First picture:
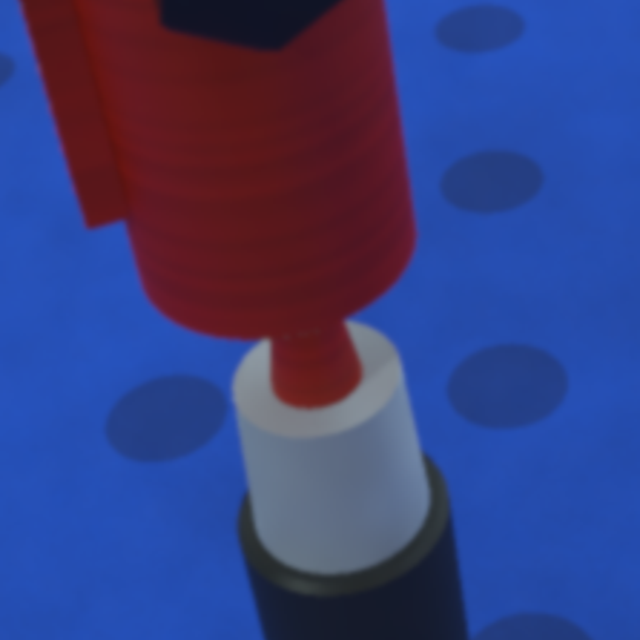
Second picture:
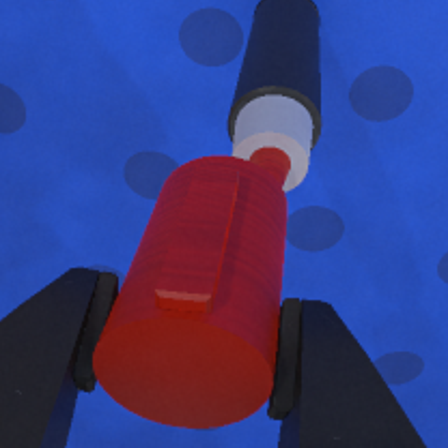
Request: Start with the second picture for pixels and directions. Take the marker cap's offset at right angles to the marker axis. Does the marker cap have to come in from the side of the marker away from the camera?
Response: No

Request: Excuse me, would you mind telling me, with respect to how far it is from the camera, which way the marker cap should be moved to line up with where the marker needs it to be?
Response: Farther from the camera

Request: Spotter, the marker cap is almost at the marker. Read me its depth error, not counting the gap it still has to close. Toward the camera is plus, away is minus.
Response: +1.0 mm

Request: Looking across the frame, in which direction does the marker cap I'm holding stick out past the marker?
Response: To the left.

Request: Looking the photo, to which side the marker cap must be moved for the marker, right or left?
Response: Right
